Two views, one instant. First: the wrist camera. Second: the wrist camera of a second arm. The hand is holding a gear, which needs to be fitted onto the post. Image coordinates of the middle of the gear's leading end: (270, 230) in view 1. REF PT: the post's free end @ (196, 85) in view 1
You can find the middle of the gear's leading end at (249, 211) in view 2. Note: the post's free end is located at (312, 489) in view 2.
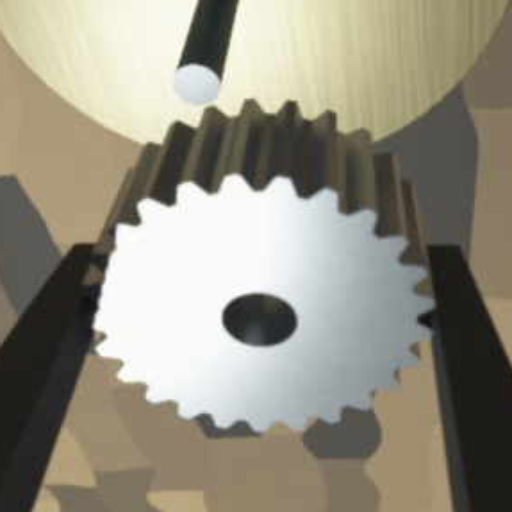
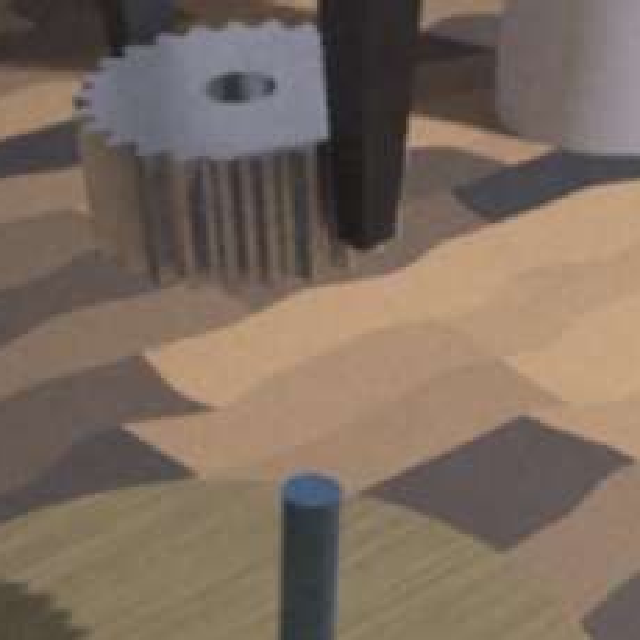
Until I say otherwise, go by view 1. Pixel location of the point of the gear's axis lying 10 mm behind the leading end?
(263, 286)
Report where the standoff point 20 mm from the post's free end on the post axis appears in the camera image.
(174, 168)
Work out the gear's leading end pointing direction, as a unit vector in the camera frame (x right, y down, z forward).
[0.01, -0.53, 0.85]
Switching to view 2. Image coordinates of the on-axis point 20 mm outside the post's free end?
(318, 345)
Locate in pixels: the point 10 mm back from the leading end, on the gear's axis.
(243, 131)
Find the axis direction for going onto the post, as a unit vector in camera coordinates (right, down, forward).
[-0.04, 0.78, 0.62]
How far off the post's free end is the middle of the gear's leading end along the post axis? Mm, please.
31.5 mm
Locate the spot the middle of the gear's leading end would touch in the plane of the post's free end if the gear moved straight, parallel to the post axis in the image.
(247, 442)
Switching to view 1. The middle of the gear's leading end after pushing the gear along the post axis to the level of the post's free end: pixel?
(283, 86)
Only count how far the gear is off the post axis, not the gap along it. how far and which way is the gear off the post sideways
13.6 mm right
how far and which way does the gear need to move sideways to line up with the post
13.6 mm left
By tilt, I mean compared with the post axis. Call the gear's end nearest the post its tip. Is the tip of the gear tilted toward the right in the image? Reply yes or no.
yes
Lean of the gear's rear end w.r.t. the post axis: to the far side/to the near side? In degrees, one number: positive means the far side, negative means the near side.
-6.1
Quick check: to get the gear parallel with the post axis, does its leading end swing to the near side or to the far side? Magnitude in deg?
6.1° to the near side
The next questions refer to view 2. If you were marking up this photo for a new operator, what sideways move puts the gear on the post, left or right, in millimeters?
Right, 8.5 mm
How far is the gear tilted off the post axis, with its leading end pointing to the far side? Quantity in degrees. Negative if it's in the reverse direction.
4.2
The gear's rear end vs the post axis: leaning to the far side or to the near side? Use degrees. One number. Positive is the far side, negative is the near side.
-4.2
